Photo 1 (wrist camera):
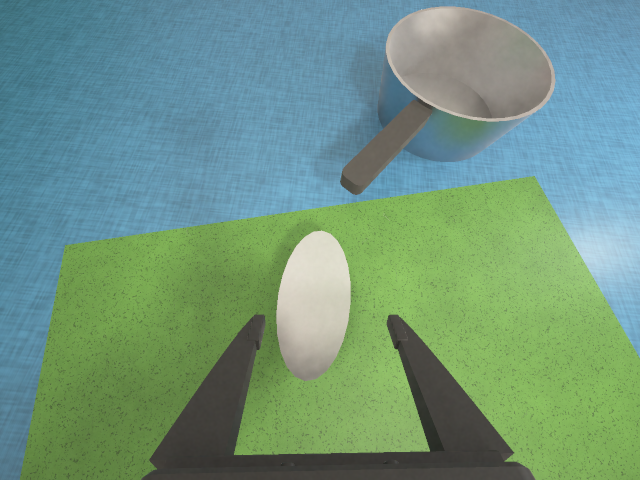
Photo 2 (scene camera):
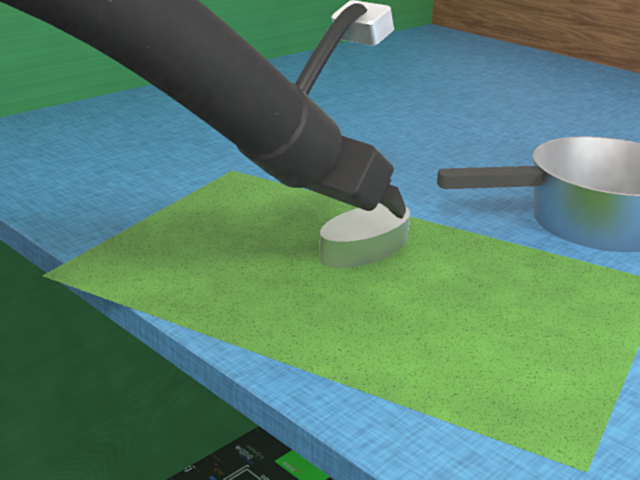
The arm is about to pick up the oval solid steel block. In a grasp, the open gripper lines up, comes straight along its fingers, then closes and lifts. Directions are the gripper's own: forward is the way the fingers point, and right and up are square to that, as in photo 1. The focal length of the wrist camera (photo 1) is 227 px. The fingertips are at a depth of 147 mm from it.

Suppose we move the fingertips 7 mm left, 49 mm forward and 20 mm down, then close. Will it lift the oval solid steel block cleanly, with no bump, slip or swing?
Yes.

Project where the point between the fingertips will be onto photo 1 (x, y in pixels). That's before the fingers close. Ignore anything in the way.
[314, 289]

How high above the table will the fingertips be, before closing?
12 mm

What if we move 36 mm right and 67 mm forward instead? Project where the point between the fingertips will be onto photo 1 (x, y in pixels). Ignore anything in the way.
[363, 259]
